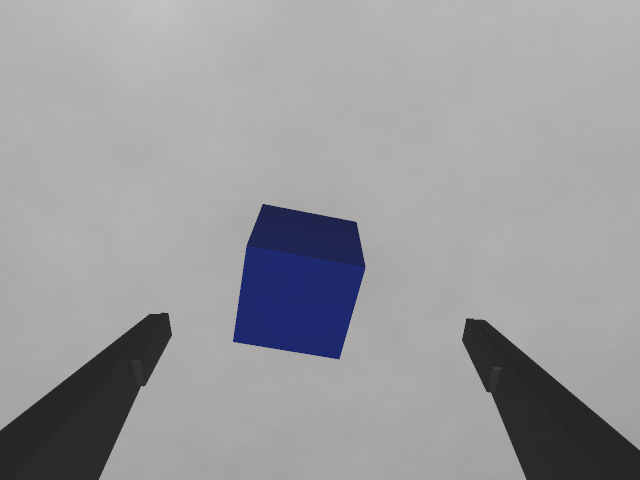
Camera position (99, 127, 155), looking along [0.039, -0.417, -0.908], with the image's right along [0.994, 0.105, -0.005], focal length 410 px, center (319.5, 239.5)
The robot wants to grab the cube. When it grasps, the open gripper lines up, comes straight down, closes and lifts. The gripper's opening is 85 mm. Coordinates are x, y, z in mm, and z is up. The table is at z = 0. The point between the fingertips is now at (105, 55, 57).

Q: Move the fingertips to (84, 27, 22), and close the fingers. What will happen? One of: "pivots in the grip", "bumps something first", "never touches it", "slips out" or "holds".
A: slips out
